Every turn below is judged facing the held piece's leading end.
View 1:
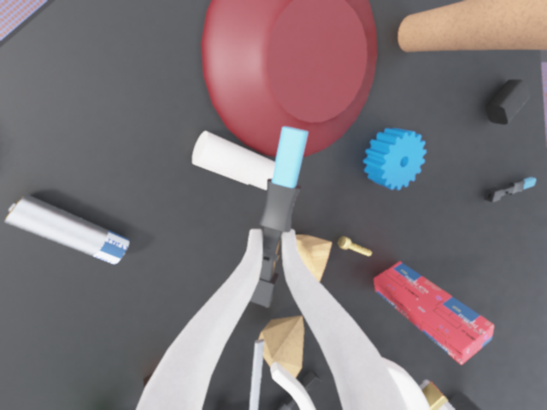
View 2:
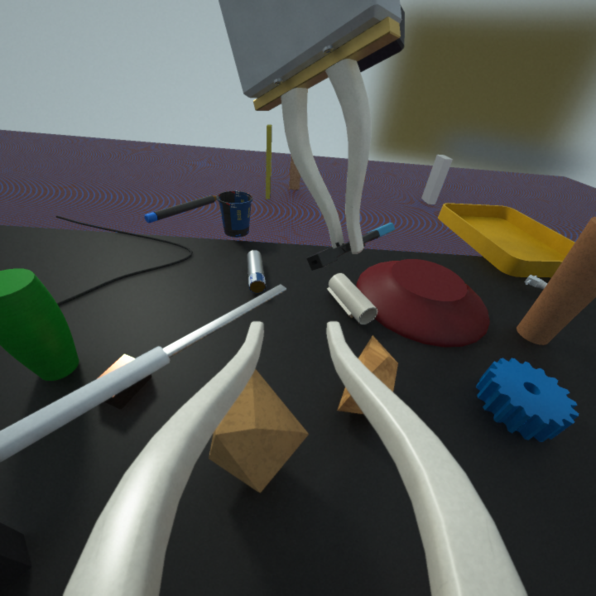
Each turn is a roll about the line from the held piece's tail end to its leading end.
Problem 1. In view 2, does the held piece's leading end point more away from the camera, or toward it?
Toward
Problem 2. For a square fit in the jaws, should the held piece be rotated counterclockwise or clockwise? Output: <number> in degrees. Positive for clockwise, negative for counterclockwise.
15
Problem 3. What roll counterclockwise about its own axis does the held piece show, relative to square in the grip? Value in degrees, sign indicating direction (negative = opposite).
15
